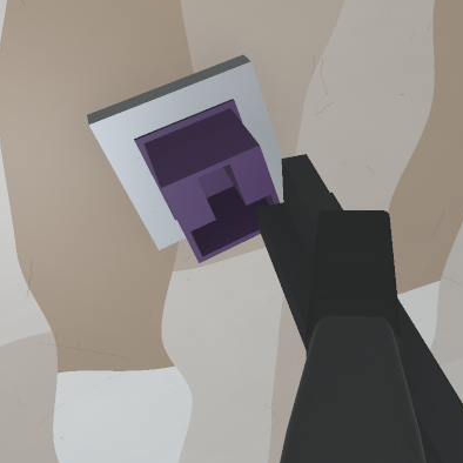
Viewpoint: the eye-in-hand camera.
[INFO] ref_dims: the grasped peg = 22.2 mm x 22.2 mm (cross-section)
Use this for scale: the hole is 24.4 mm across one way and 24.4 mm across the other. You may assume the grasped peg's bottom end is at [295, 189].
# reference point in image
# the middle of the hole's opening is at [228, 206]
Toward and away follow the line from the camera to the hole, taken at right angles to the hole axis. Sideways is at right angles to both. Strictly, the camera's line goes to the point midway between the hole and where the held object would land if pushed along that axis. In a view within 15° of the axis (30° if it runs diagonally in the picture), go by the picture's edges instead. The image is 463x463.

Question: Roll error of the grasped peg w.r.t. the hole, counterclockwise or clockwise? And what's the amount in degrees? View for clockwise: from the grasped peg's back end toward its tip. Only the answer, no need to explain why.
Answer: Clockwise, 12°

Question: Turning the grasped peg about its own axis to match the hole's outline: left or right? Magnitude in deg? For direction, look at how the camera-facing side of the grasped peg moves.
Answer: Left, 12°

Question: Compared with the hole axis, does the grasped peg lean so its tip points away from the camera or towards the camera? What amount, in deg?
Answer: Towards, 2°

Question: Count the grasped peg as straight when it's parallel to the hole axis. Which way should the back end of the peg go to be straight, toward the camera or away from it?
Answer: Toward the camera, by 2°.

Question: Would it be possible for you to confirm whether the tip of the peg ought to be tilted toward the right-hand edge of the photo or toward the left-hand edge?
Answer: It ought to be tilted toward the left-hand edge.

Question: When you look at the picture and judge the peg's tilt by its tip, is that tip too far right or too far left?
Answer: The tip is too far right.

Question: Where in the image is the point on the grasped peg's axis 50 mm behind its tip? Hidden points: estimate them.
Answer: [365, 324]

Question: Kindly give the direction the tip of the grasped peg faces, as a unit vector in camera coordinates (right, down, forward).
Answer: [-0.35, -0.52, 0.78]

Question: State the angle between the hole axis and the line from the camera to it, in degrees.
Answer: 35°

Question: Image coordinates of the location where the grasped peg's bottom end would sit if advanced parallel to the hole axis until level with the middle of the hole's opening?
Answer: [288, 182]

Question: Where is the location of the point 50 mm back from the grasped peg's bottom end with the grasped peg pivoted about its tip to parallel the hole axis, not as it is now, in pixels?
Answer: [386, 305]
